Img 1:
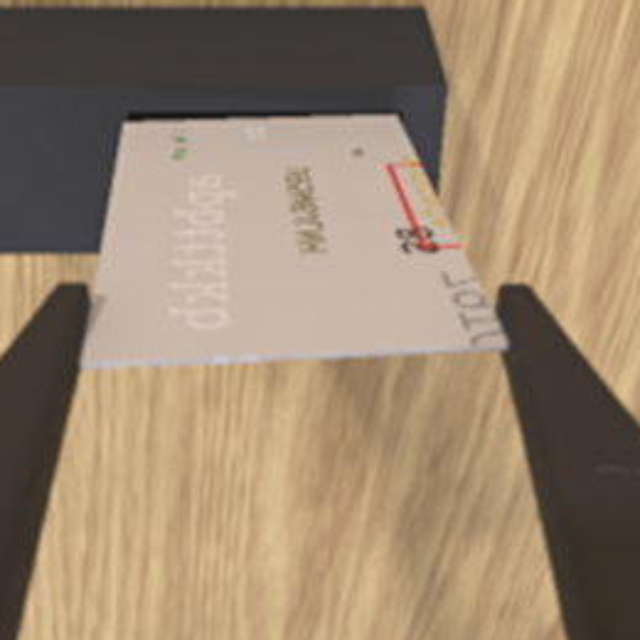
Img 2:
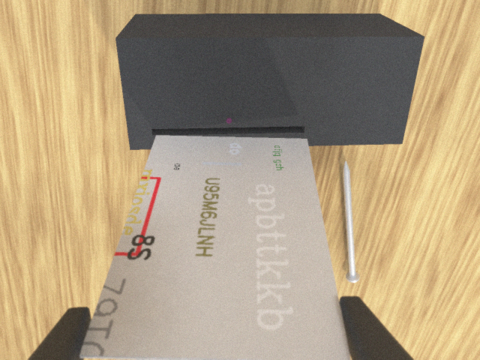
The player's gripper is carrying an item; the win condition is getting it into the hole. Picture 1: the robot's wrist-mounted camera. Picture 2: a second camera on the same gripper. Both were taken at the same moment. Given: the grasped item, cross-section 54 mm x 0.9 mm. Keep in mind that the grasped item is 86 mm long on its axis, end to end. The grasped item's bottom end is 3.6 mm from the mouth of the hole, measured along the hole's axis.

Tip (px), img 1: (261, 120)
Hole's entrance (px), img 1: (265, 117)
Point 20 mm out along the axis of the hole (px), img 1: (262, 165)
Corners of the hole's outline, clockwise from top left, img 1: (127, 112), (403, 112), (402, 123), (128, 123)
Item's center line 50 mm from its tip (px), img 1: (278, 231)
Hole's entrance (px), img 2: (229, 130)
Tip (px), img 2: (231, 137)
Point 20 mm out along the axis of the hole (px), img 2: (231, 155)
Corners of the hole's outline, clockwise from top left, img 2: (151, 129), (304, 126), (304, 132), (152, 135)
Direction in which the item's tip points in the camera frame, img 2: [0.02, -0.58, 0.81]
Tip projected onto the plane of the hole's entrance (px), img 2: (231, 133)
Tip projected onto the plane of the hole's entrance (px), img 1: (261, 112)

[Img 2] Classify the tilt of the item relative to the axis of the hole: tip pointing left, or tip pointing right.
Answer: Right

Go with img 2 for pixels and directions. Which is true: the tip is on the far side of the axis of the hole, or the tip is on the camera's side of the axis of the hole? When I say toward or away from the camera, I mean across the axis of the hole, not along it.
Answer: Far side

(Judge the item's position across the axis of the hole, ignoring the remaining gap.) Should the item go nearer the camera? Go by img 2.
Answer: Yes

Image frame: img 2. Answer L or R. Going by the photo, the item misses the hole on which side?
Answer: R

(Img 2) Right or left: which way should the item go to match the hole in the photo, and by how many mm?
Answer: Left, 0.6 mm

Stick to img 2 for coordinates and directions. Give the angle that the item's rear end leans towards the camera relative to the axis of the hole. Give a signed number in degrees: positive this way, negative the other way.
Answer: -6

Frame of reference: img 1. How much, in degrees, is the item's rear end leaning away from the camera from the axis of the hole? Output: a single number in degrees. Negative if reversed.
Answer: -6

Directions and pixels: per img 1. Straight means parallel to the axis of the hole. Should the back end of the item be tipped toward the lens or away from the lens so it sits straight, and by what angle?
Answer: Away from the lens, 6°
